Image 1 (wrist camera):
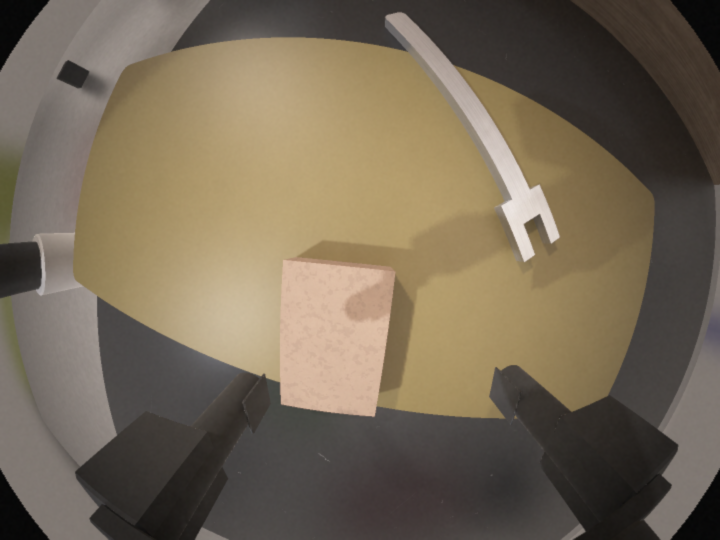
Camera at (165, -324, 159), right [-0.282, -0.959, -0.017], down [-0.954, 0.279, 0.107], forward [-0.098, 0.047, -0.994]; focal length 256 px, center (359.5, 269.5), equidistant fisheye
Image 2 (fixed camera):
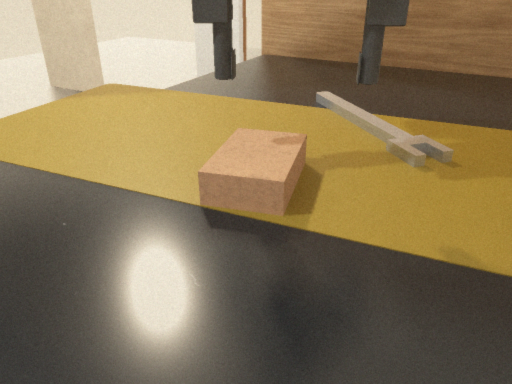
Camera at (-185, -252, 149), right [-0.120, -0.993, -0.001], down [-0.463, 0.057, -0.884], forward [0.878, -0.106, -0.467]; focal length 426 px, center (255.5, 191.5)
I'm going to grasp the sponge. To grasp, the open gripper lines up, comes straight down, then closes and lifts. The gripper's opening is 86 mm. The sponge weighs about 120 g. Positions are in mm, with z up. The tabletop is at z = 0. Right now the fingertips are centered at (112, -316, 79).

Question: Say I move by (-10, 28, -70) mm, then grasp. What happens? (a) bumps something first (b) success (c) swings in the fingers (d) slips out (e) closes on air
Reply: b

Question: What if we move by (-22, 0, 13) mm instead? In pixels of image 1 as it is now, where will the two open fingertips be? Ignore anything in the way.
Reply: (281, 451) and (506, 438)

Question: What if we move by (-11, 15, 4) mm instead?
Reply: (243, 418) and (461, 420)
